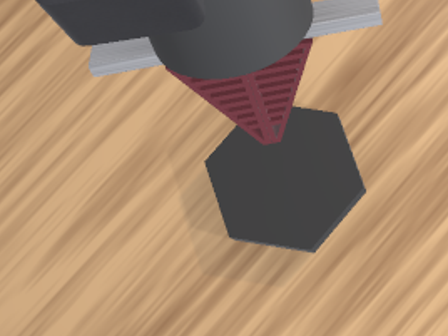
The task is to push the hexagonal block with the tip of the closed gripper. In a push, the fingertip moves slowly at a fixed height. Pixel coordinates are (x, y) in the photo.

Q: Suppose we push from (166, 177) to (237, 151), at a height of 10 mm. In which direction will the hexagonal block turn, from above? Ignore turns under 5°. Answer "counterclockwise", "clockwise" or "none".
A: clockwise
